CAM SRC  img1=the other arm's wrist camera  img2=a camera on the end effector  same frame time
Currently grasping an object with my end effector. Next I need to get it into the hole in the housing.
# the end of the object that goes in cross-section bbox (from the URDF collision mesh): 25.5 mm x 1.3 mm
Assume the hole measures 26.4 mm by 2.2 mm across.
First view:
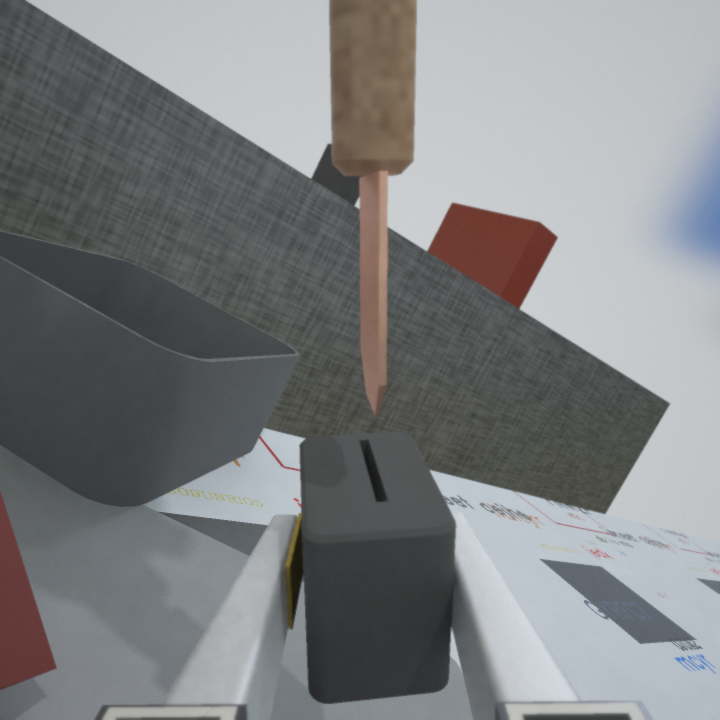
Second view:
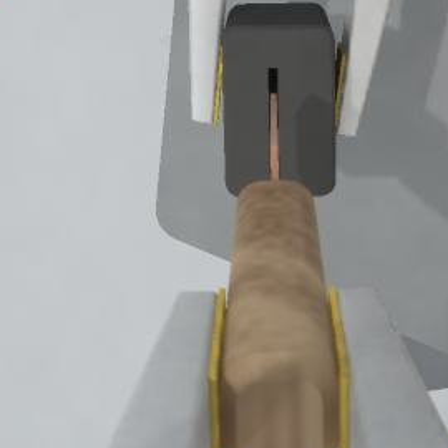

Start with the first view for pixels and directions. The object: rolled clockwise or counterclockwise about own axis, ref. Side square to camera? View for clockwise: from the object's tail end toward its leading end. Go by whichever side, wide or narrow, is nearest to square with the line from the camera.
Counterclockwise
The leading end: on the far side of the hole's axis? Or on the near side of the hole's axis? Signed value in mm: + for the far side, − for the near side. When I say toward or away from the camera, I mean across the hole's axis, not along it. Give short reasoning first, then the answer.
The first view: leading end at (371, 403), hole at (371, 467)
The second view: leading end at (274, 142), hole at (273, 124)
Let g be the gap along the axis, d the offset away from the first view's camera, and s the offset to the right in the first view
s ≈ 0.0 mm
In the first view it looks 11.9 mm out along the axis: 0.89 g + 0.45 d = 11.9
In the second view it looks 3.8 mm out along the axis: 0.28 g + 0.95 d - 0.13 s = 3.8
Solving: g = 13.3 mm, d = 0.1 mm
Final answer: 0.1
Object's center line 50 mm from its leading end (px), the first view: (371, 121)
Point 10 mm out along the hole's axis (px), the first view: (371, 420)
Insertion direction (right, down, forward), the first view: [0.01, 0.96, 0.28]
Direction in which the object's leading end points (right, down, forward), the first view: [0.01, 0.96, 0.28]
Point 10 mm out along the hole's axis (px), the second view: (274, 137)
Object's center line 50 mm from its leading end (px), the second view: (276, 238)
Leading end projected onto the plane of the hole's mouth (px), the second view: (273, 124)
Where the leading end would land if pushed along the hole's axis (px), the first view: (371, 467)
